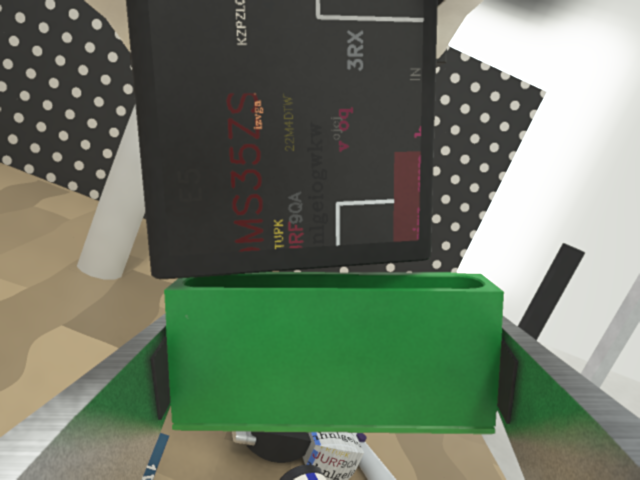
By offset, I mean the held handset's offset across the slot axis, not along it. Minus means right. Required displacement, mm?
-7.7 mm
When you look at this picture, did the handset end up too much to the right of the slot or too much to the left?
left
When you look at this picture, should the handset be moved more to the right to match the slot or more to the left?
right
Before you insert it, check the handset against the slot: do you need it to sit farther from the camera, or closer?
Closer
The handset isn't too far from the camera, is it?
Yes, it is.
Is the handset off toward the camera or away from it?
away
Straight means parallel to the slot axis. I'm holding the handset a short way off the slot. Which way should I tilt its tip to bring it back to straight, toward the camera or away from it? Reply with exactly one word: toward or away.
toward
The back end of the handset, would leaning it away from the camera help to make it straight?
Yes
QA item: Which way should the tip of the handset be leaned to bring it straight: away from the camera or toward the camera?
The tip should be leaned 2° toward the camera.
